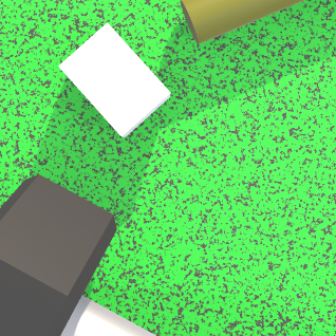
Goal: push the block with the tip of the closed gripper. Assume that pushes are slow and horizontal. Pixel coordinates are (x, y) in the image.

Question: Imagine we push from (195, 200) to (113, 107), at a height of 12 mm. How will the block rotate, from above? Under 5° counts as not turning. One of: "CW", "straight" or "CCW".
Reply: CW
